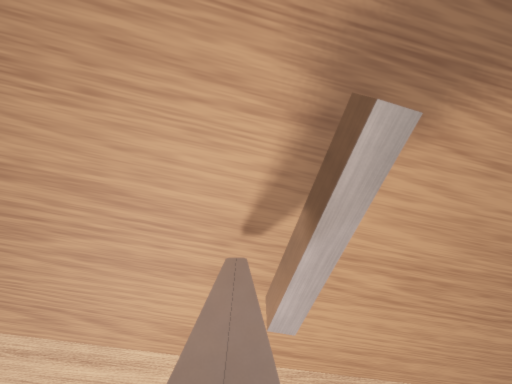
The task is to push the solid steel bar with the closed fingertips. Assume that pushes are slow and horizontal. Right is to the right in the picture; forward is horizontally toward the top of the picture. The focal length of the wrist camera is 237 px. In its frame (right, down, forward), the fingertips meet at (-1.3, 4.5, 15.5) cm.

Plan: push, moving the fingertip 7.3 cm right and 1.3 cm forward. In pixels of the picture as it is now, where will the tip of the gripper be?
(351, 245)

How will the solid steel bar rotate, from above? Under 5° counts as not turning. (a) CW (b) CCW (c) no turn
b

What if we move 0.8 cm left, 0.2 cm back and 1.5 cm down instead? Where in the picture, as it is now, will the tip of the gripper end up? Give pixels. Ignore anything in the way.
(227, 247)

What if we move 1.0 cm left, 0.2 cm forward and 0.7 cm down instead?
(222, 250)
